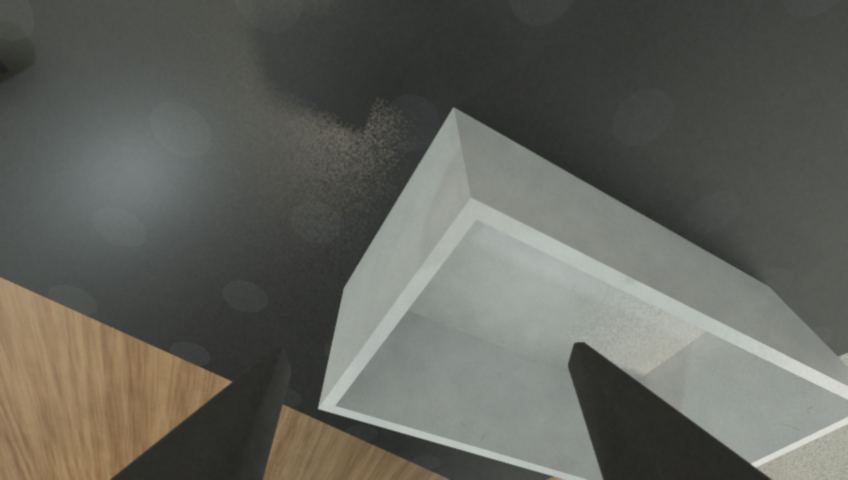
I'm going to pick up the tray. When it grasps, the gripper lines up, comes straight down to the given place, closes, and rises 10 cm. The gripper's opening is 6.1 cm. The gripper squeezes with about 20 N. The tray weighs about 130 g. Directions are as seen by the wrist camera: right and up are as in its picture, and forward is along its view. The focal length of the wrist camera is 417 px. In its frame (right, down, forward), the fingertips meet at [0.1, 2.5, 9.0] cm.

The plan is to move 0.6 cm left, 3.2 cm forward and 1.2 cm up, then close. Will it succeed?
Yes
